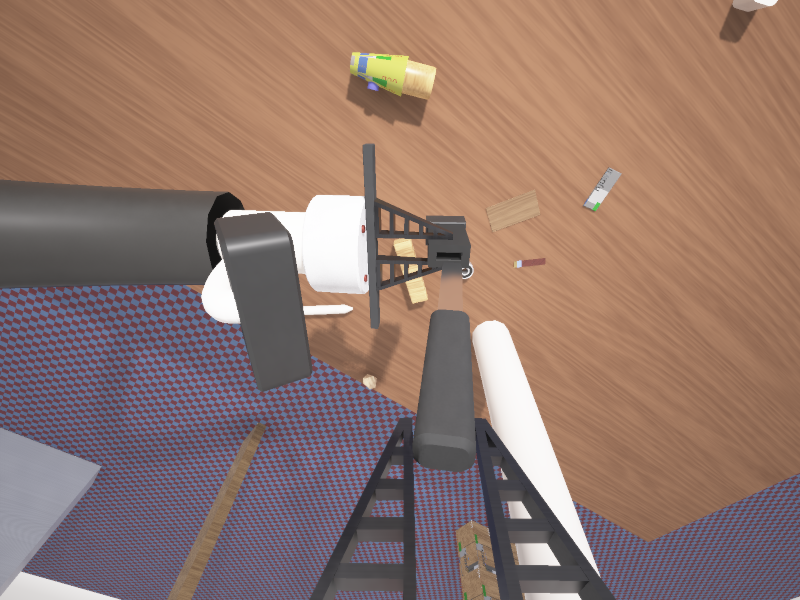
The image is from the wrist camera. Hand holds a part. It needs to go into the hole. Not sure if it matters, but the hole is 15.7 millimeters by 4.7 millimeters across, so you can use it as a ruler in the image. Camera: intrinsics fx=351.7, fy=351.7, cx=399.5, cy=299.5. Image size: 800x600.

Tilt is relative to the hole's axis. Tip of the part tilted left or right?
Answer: Right
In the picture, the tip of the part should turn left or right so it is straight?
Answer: left
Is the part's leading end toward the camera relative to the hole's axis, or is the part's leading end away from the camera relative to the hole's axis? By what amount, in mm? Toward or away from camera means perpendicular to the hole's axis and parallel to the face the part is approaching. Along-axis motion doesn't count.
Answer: 3.5 mm away
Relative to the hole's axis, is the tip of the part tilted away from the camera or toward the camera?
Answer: away
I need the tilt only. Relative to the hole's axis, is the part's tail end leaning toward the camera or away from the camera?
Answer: toward
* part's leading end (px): (452, 263)
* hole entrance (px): (448, 256)
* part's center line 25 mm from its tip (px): (451, 279)
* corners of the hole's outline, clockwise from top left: (436, 252), (461, 253), (460, 260), (436, 259)
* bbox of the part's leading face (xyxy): [444, 262, 460, 264]
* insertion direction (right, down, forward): [0.06, -0.48, 0.87]
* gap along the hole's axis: 3.2 mm
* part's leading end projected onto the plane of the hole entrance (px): (451, 261)
